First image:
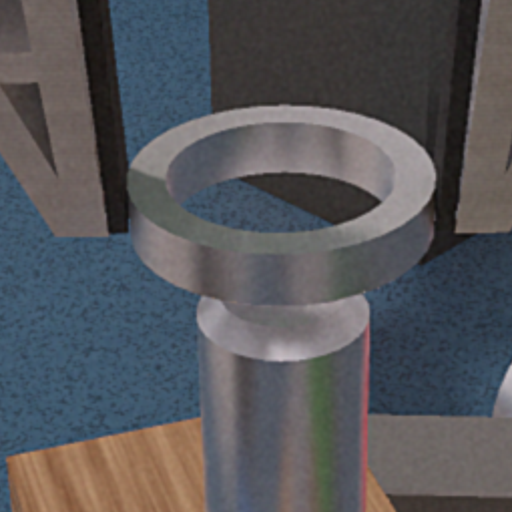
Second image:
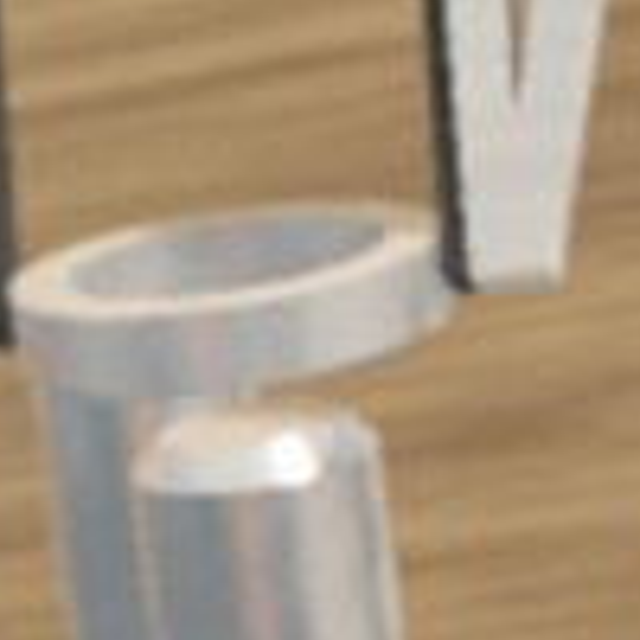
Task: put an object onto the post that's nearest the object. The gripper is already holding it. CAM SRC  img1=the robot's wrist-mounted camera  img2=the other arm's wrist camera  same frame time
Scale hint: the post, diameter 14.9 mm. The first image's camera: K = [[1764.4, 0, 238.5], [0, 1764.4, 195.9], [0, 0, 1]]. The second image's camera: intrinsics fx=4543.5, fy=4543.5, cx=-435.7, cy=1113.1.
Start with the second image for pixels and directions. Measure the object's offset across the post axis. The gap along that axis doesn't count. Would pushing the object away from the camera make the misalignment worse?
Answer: No
